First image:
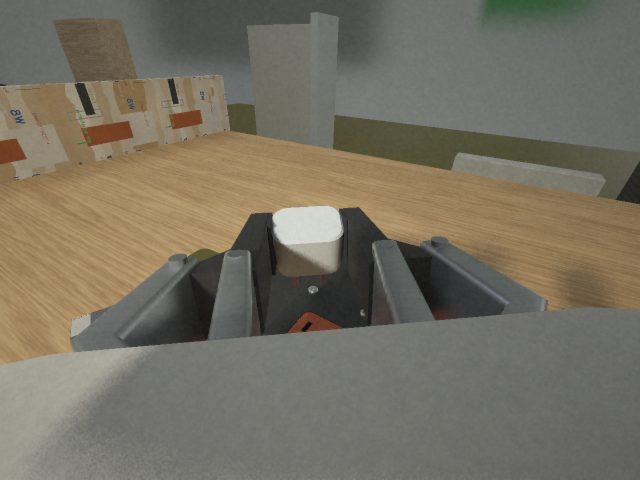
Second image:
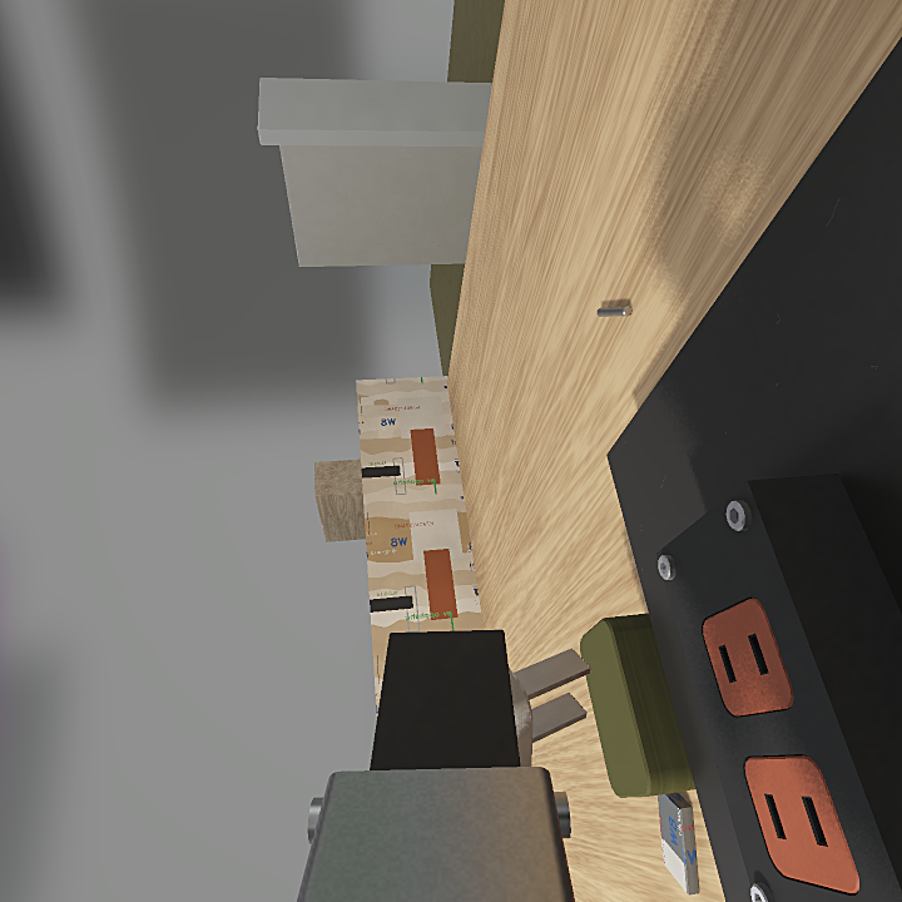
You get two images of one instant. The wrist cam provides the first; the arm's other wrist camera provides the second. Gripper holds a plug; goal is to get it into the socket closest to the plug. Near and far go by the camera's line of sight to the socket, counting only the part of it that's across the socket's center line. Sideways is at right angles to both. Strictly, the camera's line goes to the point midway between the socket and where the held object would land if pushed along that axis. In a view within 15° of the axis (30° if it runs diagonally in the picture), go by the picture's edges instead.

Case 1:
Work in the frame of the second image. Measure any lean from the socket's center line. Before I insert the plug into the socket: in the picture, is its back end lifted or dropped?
Dropped
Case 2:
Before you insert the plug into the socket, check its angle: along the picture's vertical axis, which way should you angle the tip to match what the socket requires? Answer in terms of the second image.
Down
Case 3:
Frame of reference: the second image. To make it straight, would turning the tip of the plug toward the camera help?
Yes
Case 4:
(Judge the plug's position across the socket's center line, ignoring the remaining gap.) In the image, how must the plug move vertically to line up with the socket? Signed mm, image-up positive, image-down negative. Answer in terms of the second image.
+0.7 mm
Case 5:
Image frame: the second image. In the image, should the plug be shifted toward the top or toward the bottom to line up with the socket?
Toward the top
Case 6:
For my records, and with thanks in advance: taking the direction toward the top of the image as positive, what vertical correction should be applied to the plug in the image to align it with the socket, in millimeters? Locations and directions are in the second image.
+0.7 mm
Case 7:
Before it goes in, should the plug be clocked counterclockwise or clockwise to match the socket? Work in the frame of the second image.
clockwise
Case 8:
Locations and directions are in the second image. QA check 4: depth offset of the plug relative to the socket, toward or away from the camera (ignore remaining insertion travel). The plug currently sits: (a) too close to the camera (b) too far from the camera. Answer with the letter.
b
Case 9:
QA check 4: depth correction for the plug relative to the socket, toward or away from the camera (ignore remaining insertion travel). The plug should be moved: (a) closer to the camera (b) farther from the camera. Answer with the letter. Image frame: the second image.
a
